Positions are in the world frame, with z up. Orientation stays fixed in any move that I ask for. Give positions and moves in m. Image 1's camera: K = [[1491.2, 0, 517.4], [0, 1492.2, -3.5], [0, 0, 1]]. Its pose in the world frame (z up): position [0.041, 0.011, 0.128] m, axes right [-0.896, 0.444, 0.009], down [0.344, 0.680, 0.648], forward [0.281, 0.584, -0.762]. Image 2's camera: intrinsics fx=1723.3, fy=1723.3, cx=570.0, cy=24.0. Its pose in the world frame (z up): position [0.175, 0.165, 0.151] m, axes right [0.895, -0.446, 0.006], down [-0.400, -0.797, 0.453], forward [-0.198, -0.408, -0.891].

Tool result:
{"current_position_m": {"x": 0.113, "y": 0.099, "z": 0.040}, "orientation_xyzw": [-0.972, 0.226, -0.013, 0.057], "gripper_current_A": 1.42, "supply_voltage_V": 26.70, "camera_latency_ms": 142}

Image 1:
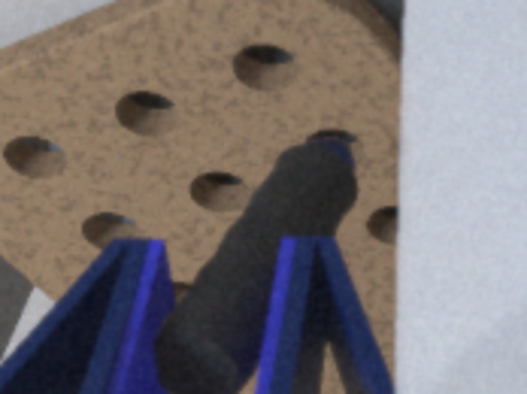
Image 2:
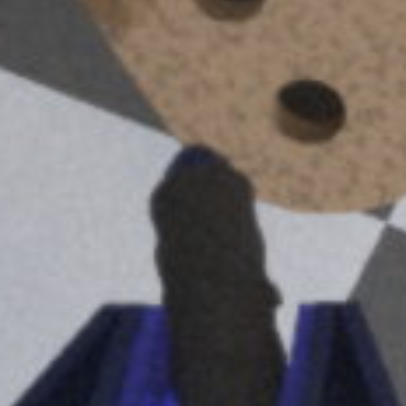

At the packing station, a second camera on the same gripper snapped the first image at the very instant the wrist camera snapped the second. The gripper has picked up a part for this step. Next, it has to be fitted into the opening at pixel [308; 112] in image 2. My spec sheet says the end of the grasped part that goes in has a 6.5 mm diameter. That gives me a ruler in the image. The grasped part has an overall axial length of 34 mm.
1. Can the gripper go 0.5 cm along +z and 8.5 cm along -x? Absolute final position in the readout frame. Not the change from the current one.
{"x": 0.028, "y": 0.099, "z": 0.045}

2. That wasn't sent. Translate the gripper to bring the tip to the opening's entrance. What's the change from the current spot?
{"x": 0.007, "y": -0.005, "z": -0.012}
